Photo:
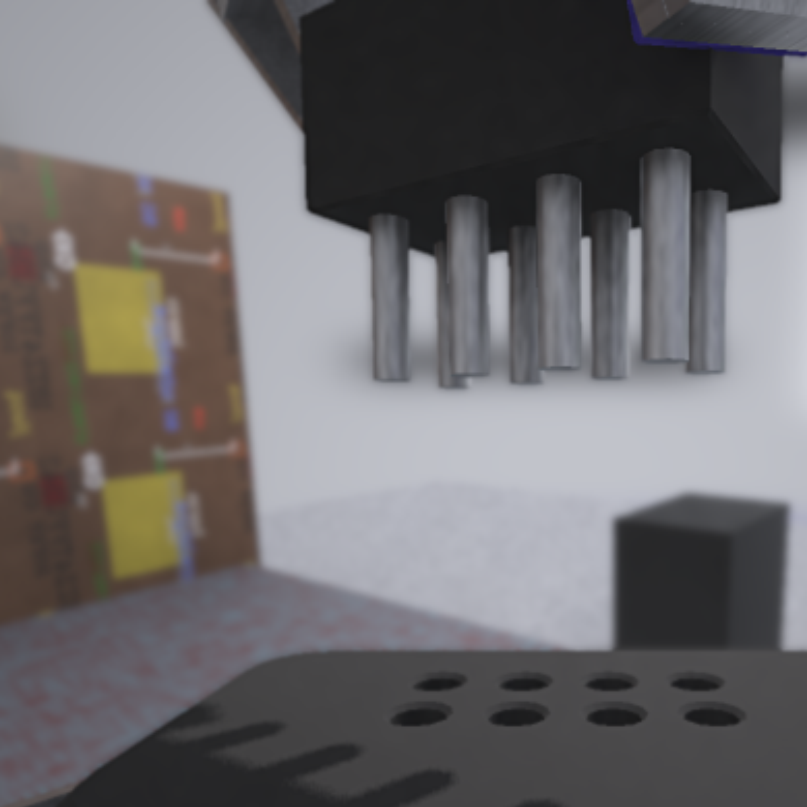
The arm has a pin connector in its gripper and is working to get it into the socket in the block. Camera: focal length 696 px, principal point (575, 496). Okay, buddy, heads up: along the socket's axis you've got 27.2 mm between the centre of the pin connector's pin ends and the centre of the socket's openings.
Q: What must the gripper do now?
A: Roll the pin connector 29 degrees counterclockwise, as seen from its back end. Move the pin connector 2 mm right and 4 mm to the far side. Then guide it straight in.
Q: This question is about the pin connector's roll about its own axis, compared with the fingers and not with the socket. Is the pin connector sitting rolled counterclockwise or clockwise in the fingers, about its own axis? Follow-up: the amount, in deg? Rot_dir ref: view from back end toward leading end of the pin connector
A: 27 degrees counterclockwise
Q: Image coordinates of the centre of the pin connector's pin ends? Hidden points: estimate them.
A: (541, 377)
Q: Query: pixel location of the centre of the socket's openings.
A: (565, 696)
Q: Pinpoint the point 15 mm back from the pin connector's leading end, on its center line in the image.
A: (540, 181)
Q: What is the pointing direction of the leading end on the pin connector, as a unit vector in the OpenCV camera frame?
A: [0.01, 1.00, 0.07]
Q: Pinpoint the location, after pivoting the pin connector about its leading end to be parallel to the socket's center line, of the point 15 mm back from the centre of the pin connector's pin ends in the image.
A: (541, 182)
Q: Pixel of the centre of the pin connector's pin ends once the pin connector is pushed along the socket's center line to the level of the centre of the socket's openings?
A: (542, 714)
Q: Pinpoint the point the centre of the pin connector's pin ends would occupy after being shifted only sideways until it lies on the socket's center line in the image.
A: (565, 382)
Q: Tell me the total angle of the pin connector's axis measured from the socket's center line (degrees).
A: 0
